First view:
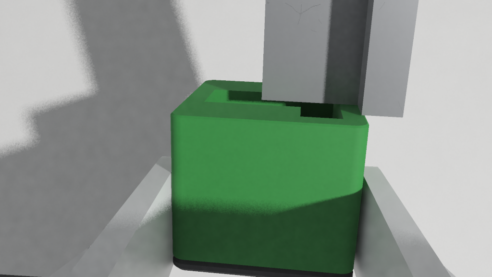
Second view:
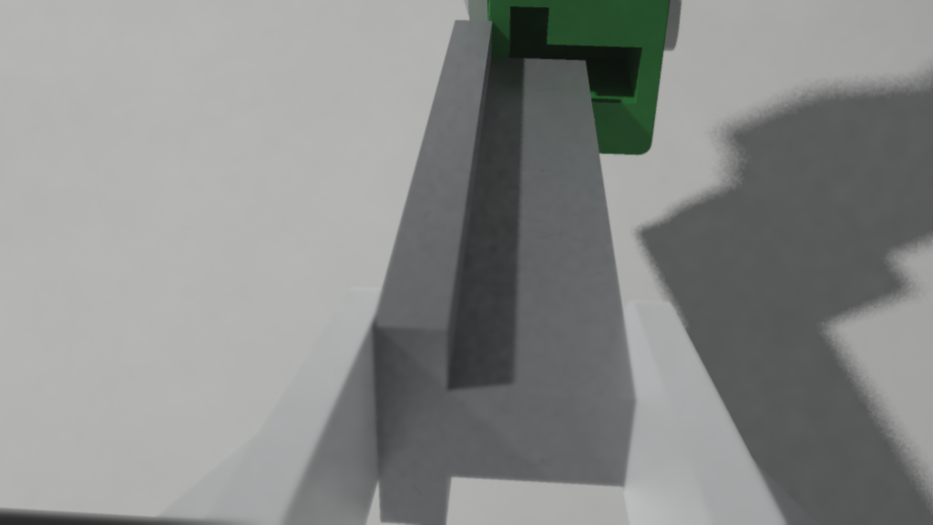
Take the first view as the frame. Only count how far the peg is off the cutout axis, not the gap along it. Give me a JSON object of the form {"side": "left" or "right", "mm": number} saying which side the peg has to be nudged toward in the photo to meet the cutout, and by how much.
{"side": "left", "mm": 12.5}
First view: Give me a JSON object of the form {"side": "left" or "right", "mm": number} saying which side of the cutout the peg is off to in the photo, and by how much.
{"side": "right", "mm": 12.5}
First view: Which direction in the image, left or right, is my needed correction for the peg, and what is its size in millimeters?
Left, 12.5 mm
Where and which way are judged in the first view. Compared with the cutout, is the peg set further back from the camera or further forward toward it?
Further back
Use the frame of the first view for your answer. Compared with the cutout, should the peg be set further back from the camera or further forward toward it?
Further forward
